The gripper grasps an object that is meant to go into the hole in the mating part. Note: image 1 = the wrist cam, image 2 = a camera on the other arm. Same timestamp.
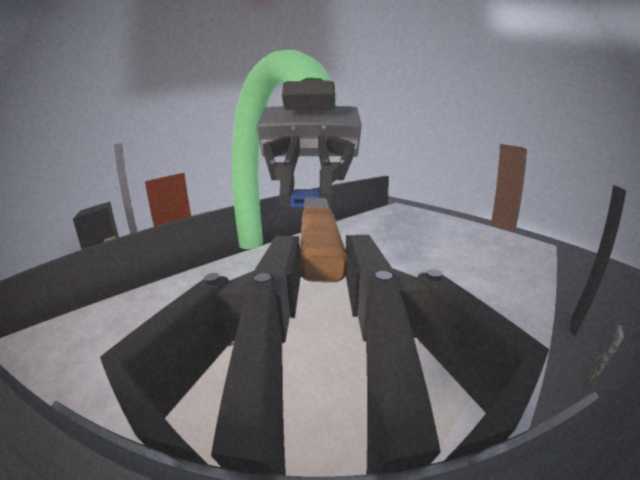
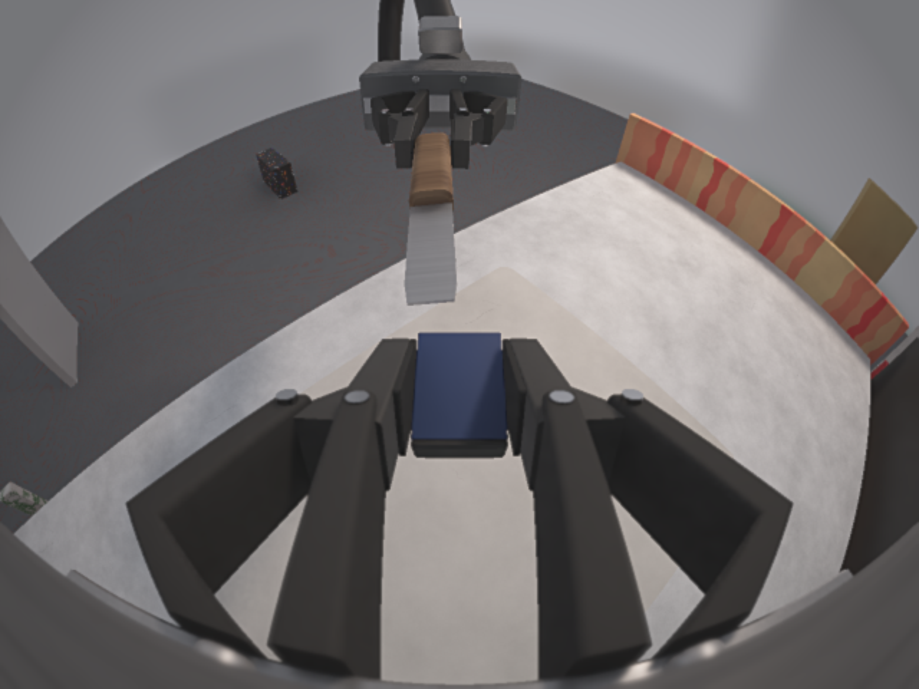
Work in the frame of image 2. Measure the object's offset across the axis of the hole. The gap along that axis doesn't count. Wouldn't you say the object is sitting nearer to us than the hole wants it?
Yes

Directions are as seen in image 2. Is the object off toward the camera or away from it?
toward

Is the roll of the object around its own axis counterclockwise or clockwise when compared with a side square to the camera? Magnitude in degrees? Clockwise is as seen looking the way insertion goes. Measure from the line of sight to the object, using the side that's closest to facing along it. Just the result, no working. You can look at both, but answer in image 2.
7° clockwise

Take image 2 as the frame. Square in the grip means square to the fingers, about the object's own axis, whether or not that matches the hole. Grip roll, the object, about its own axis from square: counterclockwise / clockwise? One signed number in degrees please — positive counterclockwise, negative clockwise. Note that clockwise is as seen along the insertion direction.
-5

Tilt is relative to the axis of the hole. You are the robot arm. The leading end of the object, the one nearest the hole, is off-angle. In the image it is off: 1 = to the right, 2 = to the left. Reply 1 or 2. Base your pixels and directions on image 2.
1

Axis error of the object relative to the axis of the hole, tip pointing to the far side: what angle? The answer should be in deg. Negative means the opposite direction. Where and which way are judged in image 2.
-1

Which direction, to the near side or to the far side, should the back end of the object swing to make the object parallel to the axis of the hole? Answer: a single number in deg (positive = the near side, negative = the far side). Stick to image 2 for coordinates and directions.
1

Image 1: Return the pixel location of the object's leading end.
[315, 198]

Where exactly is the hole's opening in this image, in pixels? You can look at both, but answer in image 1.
[304, 201]

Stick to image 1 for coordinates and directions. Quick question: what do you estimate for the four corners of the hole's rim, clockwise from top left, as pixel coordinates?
[294, 199], [315, 199], [315, 203], [294, 203]

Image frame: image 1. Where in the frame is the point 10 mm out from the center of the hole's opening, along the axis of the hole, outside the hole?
[304, 204]

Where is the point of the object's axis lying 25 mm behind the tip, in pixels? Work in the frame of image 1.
[316, 205]

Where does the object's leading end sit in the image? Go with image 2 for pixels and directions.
[430, 302]

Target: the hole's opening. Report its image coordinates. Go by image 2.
[459, 340]

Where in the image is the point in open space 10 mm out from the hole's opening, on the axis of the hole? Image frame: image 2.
[459, 315]

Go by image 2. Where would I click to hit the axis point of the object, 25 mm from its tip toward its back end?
[430, 251]

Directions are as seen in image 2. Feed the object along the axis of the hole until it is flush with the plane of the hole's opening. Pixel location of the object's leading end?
[428, 330]

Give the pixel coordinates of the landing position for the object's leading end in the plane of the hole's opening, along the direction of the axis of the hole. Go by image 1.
[315, 195]
